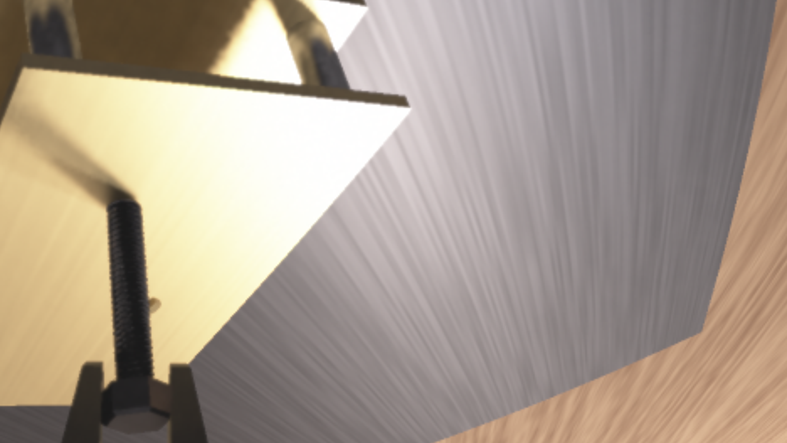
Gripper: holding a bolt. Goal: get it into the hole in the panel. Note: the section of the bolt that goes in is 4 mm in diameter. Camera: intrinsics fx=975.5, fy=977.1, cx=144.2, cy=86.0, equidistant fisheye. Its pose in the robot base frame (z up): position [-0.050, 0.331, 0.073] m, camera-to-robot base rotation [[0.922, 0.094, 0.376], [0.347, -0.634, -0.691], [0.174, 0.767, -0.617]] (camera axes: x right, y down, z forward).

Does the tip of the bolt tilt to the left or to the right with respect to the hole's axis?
Right
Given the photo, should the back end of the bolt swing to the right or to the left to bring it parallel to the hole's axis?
Right
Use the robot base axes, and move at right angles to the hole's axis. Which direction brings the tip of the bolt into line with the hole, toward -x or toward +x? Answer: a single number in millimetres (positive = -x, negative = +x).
-10.3
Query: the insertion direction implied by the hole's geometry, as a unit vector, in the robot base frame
[0.00, 0.00, -1.00]
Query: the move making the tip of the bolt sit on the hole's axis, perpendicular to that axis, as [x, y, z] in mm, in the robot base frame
[10.3, -24.1, 0.0]
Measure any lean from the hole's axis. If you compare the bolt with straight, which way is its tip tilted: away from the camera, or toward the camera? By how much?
Away from the camera, 1.9 degrees
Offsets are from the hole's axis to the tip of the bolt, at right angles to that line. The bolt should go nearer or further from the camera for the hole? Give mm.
Further, 26.2 mm.
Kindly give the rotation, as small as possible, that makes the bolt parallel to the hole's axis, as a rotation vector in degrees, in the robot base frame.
[-1, 6, 0]
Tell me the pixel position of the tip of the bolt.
(124, 207)
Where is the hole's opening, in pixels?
(136, 308)
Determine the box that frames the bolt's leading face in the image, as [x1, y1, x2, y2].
[106, 197, 141, 217]
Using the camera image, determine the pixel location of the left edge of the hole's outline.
(115, 311)
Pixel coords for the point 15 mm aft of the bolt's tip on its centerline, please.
(132, 332)
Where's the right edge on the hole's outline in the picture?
(156, 304)
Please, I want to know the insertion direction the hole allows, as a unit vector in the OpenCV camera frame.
[-0.17, -0.77, 0.62]
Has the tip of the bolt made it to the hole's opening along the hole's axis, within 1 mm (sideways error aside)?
Yes
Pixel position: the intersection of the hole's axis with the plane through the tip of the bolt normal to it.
(136, 310)
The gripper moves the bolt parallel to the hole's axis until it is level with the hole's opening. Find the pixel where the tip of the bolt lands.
(123, 204)
